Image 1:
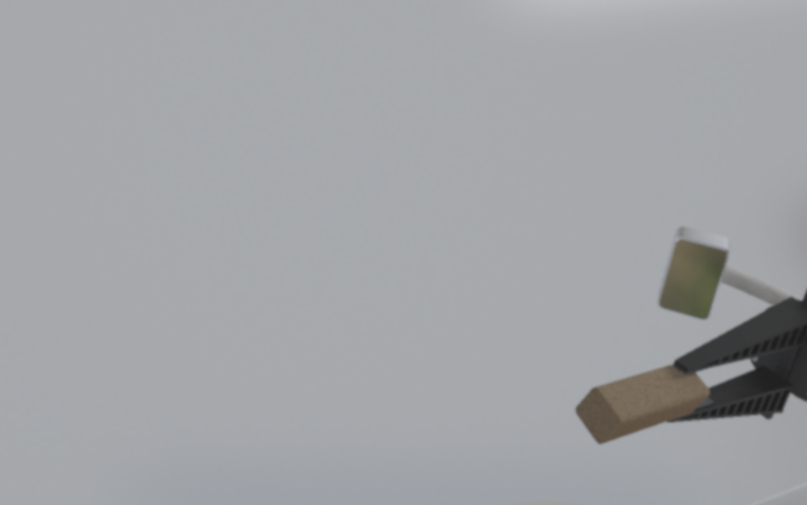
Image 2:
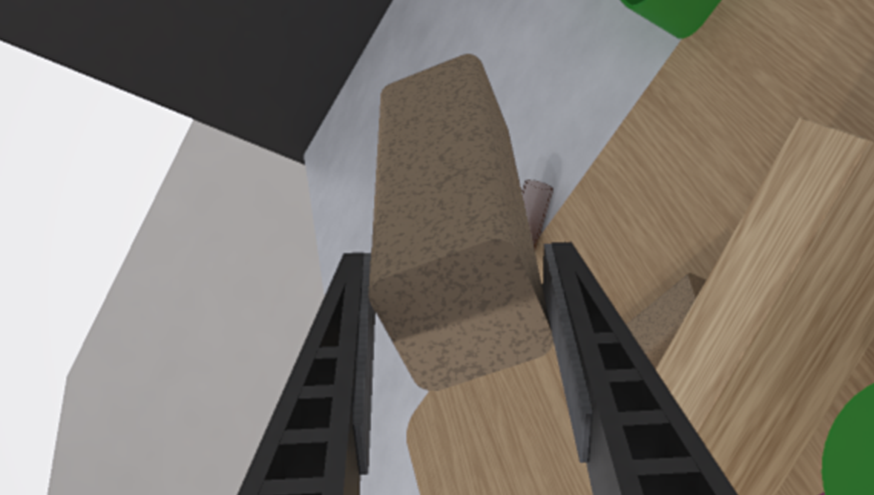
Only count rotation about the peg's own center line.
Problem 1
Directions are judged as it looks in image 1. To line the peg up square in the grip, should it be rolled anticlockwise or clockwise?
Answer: anticlockwise
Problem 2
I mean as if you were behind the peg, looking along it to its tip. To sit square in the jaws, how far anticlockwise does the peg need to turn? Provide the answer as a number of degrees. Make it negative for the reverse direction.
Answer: -20
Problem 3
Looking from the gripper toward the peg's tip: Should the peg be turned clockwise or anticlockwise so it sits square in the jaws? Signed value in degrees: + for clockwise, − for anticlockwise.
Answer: +20
